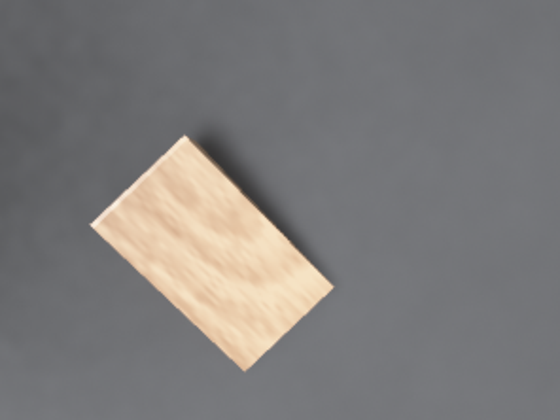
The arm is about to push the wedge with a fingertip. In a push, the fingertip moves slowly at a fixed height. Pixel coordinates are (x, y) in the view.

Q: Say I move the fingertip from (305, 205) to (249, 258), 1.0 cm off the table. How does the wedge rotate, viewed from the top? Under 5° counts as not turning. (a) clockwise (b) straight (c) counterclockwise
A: a
